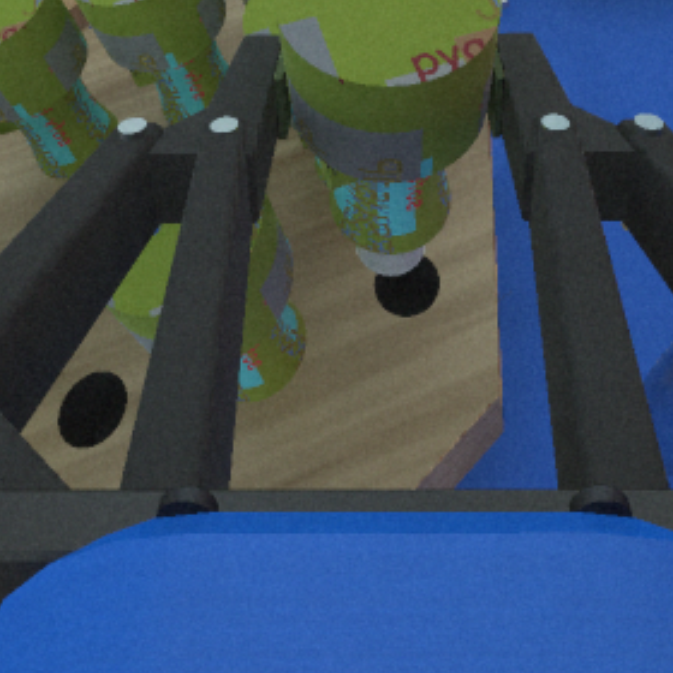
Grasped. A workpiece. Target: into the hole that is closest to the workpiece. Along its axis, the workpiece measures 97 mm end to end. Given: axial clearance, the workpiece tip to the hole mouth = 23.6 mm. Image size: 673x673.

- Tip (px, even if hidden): (390, 242)
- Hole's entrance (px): (406, 283)
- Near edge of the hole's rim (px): (415, 315)
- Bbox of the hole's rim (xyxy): [374, 251, 439, 317]
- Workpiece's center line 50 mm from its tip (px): (389, 138)
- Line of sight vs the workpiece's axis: 25°
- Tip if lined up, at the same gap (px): (396, 245)
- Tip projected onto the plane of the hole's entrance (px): (401, 280)
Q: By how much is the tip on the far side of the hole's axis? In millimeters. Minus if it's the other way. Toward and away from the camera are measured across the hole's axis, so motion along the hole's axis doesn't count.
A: 1
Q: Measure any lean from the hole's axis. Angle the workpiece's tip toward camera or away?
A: toward
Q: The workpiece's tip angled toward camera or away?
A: away
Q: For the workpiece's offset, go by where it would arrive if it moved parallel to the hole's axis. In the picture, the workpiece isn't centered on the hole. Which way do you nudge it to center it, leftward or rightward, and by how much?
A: Rightward, 1 mm
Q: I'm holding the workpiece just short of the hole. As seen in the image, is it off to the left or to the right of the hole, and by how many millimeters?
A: To the left, 1 mm
